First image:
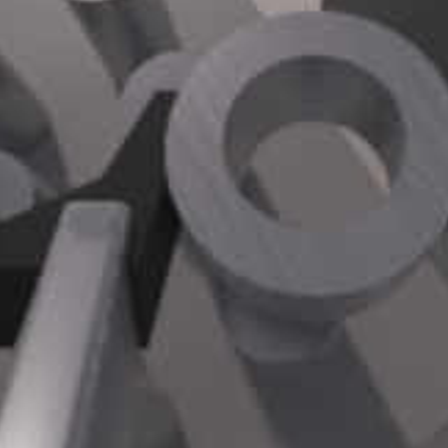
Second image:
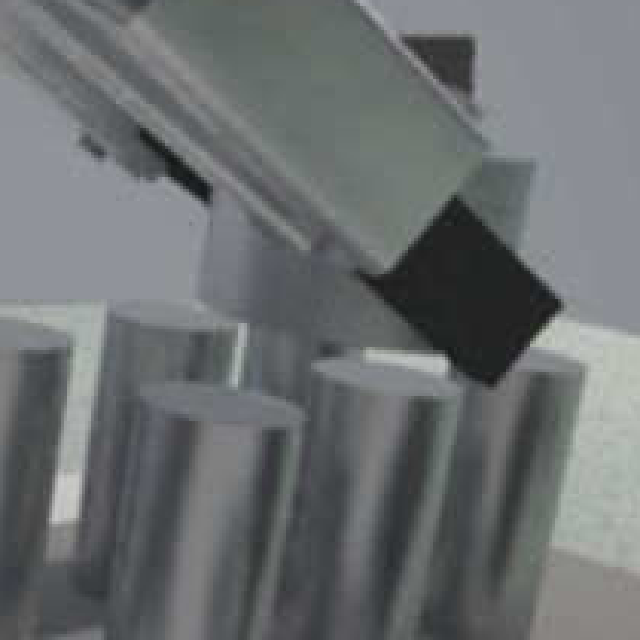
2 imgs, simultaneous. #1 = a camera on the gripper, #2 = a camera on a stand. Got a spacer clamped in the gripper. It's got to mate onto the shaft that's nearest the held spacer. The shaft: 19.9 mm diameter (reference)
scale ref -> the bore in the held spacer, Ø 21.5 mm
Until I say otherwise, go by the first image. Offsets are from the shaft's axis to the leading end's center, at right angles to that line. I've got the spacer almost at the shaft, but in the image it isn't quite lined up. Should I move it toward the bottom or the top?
bottom
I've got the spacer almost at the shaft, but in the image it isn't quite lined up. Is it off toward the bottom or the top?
top
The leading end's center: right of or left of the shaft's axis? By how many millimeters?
Right, 5 mm
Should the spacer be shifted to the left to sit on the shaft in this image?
Yes
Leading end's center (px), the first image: x=314, y=190
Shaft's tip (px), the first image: x=280, y=288
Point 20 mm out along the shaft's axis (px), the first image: x=272, y=260
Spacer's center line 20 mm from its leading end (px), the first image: x=314, y=139
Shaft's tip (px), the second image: x=222, y=403
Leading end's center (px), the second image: x=346, y=317
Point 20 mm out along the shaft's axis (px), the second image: x=248, y=237
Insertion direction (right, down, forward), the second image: [-0.12, 0.96, 0.24]
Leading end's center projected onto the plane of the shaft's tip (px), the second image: x=327, y=421
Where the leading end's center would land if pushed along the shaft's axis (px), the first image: x=314, y=214
